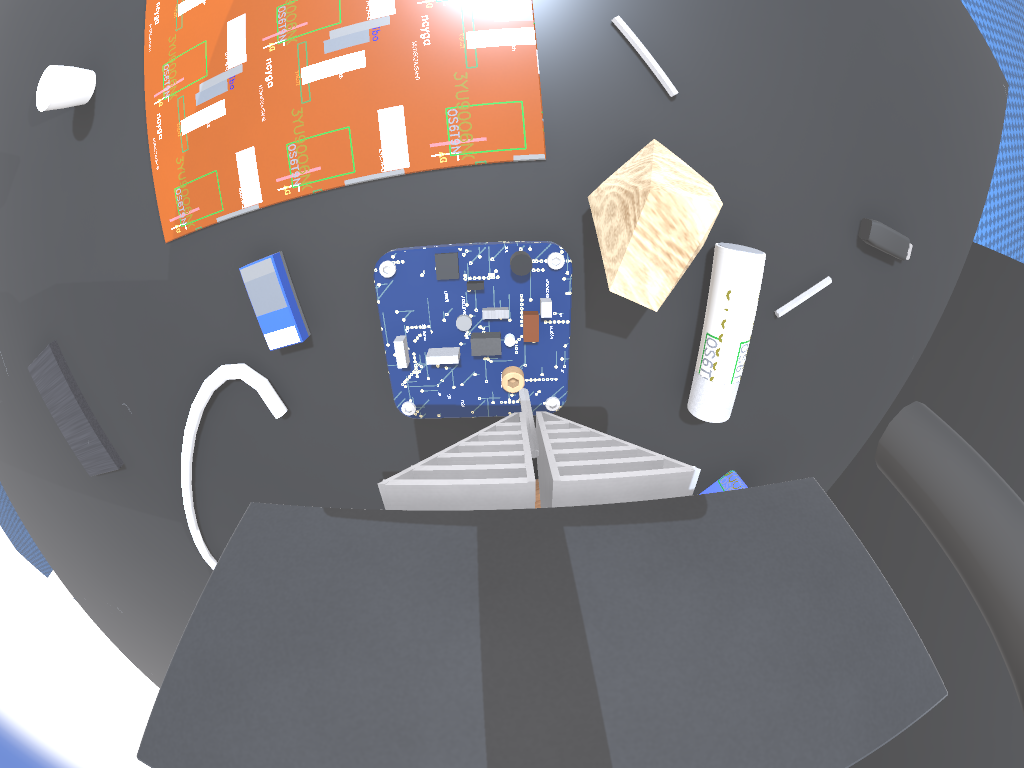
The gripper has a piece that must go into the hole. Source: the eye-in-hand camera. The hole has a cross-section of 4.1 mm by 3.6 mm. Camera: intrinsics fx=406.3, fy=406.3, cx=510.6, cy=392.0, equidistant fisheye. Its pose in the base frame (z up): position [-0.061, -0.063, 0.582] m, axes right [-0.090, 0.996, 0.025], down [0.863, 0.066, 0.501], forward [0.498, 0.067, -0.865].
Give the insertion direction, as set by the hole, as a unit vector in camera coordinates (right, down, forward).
[-0.02, -0.50, 0.86]
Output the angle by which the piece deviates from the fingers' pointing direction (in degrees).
3°
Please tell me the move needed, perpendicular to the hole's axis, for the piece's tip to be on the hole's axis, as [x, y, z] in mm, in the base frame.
[-1.2, -3.5, 0.0]
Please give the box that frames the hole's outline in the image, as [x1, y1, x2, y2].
[507, 378, 518, 388]
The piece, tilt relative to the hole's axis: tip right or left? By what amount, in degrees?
Left, 2°
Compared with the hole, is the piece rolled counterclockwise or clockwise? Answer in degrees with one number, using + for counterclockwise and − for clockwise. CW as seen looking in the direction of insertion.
0
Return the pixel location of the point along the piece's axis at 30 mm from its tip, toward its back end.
(533, 449)
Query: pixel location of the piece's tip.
(523, 391)
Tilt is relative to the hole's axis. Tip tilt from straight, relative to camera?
2° toward the camera.
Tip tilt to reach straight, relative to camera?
2° away from the camera.
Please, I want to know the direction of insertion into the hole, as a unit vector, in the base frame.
[0.00, 0.00, -1.00]
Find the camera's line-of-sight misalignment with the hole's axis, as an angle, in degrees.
29°
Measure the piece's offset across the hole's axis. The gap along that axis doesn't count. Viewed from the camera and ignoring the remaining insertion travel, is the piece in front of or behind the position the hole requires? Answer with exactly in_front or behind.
behind
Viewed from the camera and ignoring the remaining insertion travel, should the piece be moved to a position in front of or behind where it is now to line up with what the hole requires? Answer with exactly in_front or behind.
in_front
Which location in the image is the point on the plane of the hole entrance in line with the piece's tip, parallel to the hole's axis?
(523, 387)
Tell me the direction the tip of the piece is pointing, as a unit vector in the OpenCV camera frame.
[-0.07, -0.53, 0.84]
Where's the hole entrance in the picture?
(513, 383)
